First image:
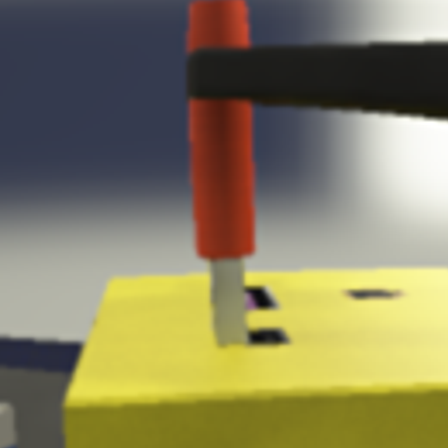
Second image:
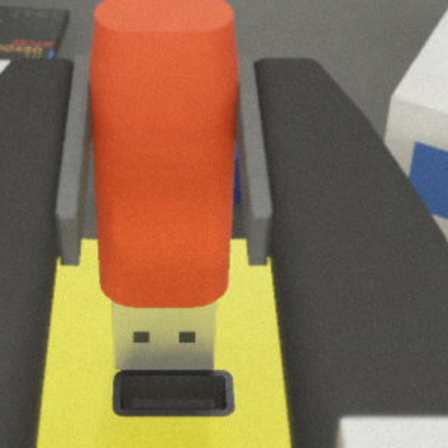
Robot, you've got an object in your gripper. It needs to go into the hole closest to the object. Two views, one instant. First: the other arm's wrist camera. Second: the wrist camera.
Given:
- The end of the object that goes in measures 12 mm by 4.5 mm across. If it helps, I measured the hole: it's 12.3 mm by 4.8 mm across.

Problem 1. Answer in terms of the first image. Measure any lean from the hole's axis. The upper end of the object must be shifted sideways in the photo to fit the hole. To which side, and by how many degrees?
Right, 2°
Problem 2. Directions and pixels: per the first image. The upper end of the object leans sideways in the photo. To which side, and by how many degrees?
Left, 2°
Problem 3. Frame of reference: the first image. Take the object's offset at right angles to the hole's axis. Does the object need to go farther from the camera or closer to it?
Farther from the camera, by 1.4 mm.
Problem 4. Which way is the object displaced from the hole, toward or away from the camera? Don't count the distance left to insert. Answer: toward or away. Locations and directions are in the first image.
toward
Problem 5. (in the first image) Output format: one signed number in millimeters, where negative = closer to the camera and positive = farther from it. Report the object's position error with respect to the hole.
-1.4
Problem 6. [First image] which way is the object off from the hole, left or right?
left
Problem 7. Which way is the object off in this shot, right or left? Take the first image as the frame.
It's off to the left.
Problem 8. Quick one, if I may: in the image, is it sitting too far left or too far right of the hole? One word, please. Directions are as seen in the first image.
left
